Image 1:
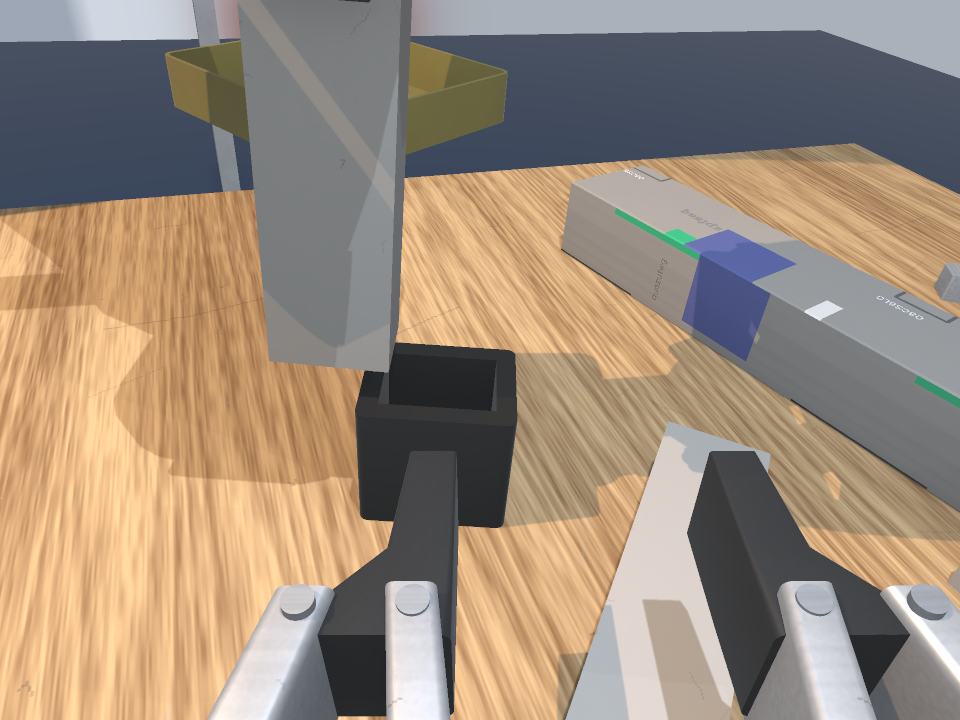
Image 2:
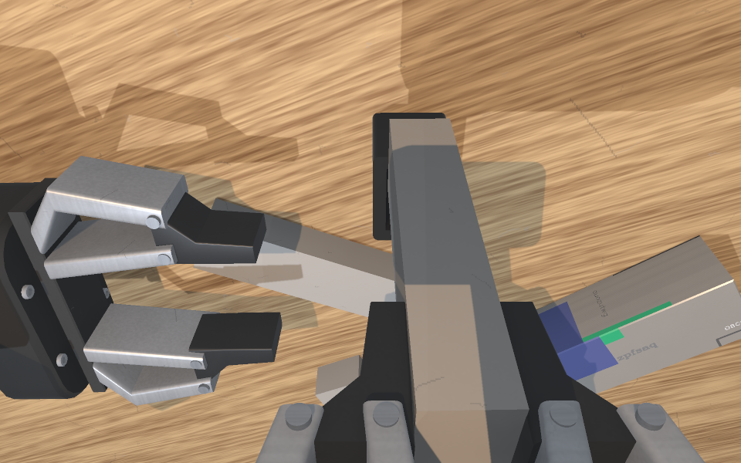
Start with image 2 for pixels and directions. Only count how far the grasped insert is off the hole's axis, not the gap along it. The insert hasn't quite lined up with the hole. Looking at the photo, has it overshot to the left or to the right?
It has overshot to the right.

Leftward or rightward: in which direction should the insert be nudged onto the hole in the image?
Leftward

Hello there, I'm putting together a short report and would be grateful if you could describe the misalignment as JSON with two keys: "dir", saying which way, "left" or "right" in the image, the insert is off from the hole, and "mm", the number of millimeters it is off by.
{"dir": "right", "mm": 4}

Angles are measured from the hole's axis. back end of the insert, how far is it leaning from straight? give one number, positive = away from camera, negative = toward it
+2°

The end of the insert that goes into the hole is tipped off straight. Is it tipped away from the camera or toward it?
toward

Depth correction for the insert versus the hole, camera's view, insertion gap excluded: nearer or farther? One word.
farther

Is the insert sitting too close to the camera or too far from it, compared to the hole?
Too close
